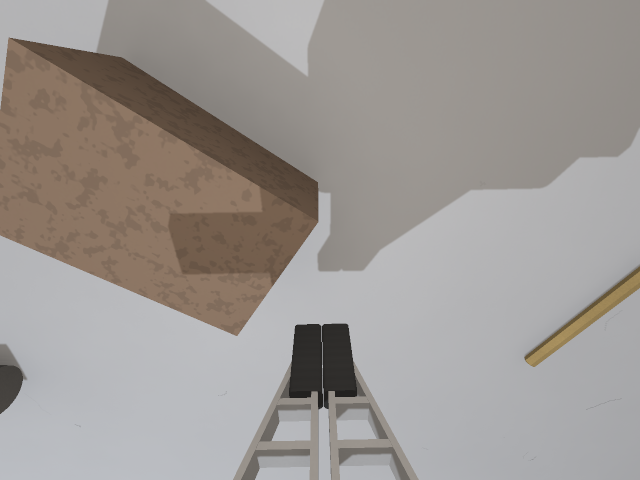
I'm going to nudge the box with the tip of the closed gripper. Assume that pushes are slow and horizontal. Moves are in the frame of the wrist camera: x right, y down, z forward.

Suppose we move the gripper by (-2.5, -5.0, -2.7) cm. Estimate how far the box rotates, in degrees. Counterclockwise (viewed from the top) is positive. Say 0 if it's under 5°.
23

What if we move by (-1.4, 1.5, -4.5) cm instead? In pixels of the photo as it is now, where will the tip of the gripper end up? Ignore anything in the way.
(264, 462)

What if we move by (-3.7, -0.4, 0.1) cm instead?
(228, 321)
